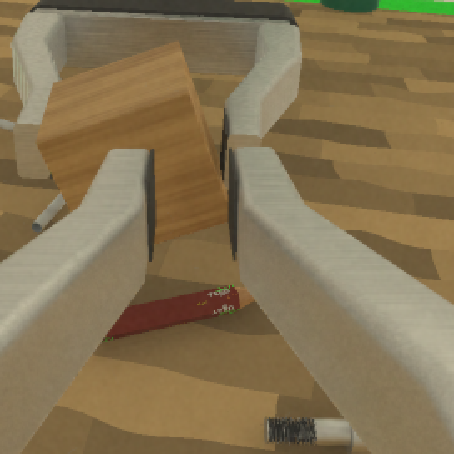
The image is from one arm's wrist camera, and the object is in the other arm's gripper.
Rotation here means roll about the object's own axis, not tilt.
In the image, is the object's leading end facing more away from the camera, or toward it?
toward
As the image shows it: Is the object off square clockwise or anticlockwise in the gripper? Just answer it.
anticlockwise
